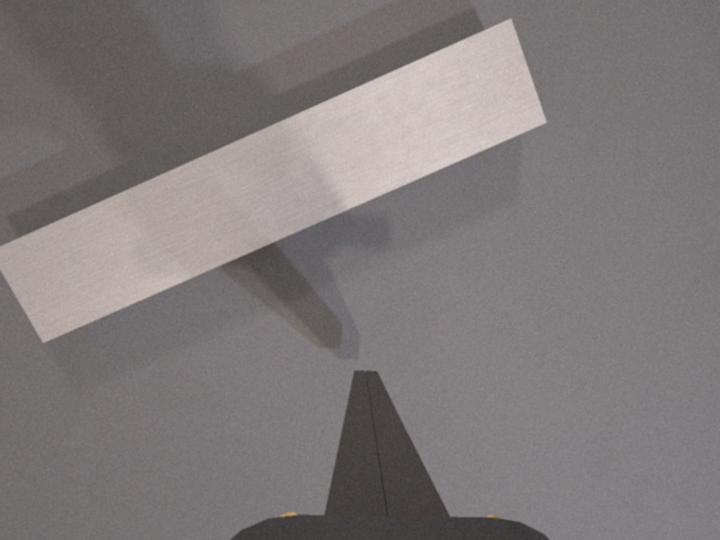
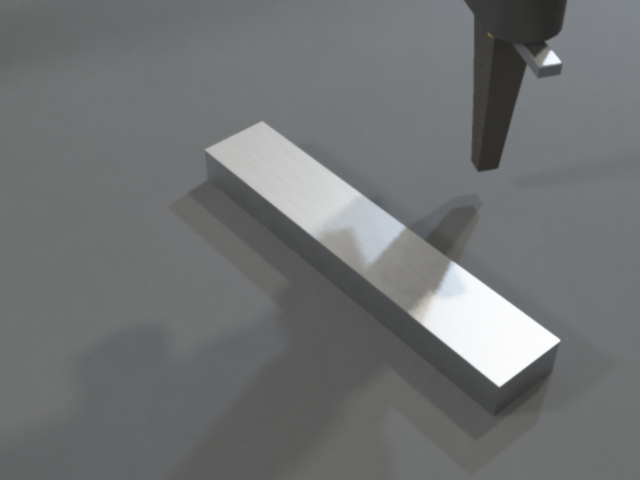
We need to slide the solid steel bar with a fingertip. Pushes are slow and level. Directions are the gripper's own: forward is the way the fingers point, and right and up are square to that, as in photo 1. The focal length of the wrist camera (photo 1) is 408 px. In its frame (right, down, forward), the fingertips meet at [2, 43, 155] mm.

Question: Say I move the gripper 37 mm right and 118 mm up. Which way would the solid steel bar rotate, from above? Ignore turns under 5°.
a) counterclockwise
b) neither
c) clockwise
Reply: a

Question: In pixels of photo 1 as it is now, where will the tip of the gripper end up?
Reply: [488, 57]

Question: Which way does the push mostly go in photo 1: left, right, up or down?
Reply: up

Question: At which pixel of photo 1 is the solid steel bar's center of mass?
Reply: [273, 188]

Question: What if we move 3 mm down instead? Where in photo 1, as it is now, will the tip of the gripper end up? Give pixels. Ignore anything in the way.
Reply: [364, 389]

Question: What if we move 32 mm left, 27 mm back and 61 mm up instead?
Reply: [269, 221]
